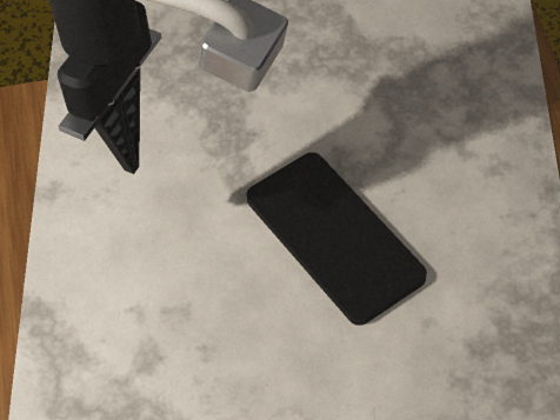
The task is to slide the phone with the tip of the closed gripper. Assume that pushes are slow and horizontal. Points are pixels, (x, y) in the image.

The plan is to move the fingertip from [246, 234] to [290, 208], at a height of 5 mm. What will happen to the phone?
It slides, and turns clockwise by about 15° (seen from above).
